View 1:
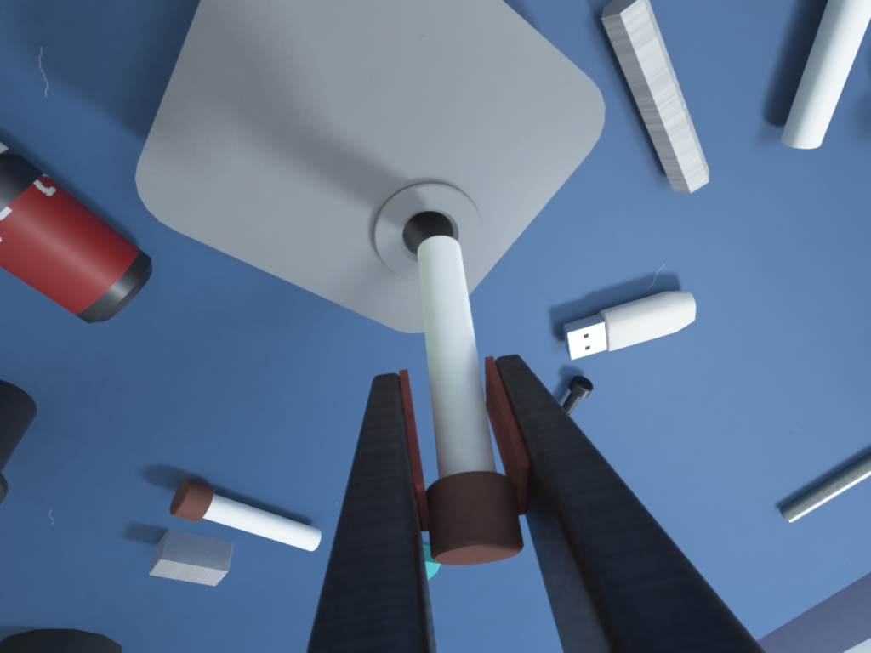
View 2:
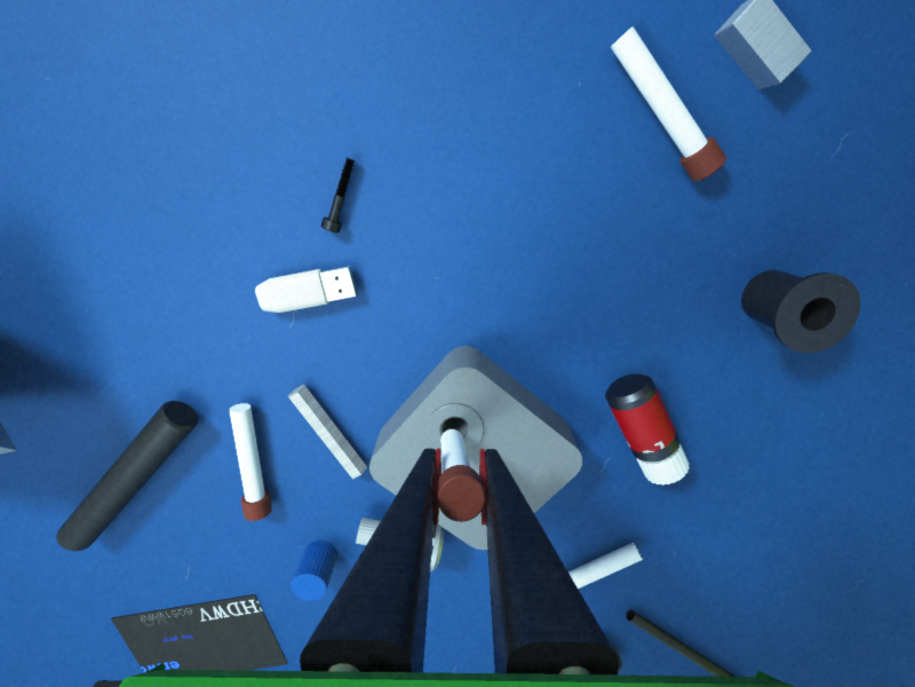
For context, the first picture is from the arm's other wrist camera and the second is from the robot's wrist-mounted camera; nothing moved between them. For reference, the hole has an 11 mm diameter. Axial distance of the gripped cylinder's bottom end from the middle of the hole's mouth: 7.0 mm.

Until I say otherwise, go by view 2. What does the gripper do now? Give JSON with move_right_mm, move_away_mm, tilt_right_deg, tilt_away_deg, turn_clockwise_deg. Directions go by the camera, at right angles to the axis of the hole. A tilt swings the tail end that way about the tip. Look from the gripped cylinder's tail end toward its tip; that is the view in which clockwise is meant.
{"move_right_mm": 1.2, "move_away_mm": -0.4, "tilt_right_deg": -3, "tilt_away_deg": 16, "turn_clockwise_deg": 0}
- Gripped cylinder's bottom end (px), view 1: [438, 251]
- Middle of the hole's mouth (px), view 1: [428, 236]
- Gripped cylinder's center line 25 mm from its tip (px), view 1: [452, 356]
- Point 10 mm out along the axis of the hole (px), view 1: [435, 261]
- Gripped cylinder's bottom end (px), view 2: [452, 440]
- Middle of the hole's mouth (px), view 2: [455, 430]
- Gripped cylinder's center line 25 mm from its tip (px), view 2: [455, 460]
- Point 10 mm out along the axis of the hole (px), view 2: [455, 443]
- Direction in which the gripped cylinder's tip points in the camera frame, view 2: [-0.06, -0.07, 1.00]
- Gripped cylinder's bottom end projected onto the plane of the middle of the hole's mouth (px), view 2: [452, 431]
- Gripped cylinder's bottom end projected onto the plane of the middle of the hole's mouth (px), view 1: [434, 234]
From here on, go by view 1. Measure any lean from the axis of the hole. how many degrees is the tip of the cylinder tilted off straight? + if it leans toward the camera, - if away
+15°
